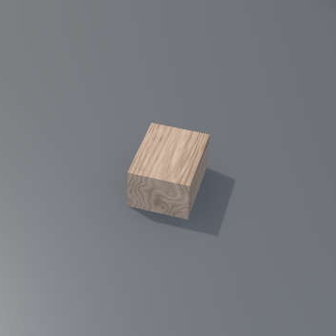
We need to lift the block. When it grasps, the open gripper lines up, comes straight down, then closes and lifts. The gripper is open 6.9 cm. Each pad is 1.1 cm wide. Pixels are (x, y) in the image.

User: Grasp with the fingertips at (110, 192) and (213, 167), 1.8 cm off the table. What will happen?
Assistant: It's held firmly, and lifts cleanly.
